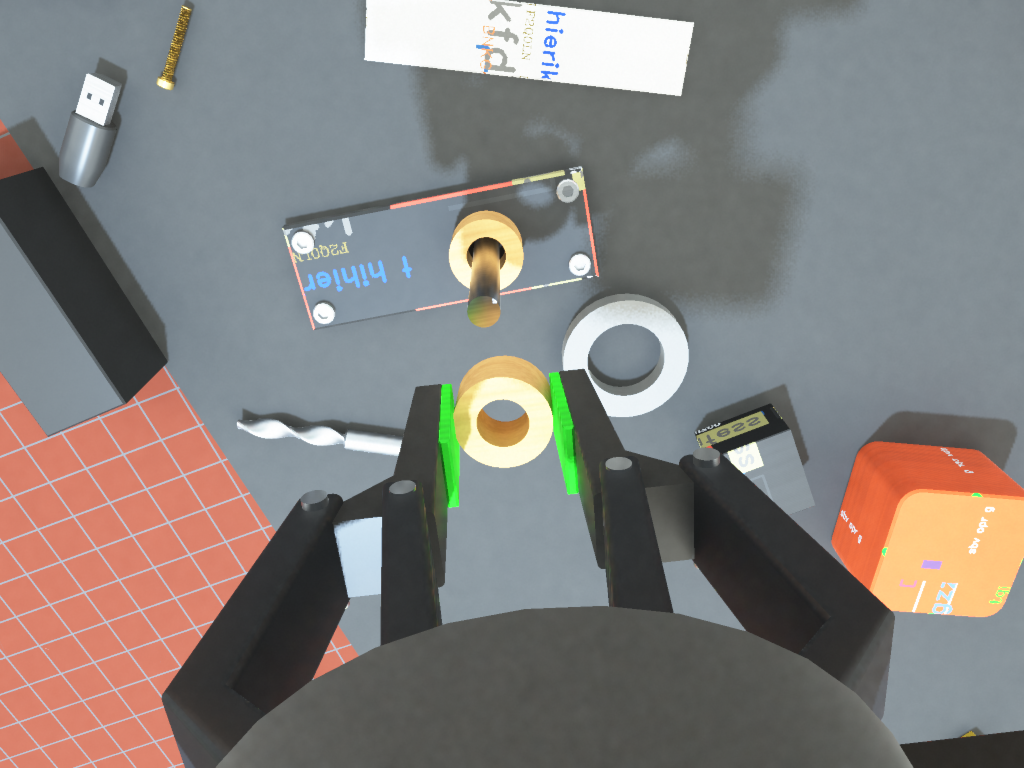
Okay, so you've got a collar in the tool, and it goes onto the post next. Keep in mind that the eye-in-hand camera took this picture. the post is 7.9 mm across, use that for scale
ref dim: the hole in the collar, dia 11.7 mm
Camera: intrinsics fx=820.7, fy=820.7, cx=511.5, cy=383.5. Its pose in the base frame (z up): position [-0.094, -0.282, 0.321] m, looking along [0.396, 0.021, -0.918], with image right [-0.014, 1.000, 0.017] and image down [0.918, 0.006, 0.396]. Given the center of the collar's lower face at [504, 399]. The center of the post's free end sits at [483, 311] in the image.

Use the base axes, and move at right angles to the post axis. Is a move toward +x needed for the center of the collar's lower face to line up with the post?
no

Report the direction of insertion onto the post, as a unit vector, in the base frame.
[0.00, 0.00, -1.00]

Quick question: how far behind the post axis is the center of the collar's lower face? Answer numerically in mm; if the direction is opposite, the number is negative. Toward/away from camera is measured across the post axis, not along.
18

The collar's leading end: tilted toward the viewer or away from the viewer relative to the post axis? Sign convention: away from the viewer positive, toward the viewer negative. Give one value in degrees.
-0.1

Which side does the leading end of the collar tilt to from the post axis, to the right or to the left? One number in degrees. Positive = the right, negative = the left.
2.5

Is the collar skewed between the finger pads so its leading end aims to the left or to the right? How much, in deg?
right, 4.6°
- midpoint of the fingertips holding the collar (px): [503, 408]
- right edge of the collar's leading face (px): [551, 400]
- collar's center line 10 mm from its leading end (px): [503, 417]
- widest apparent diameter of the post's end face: 33 px
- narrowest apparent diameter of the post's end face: 31 px
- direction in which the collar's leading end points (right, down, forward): [0.03, -0.40, 0.92]
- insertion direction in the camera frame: [-0.02, -0.40, 0.92]
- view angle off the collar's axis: 24.5°
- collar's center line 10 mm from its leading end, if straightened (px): [505, 417]
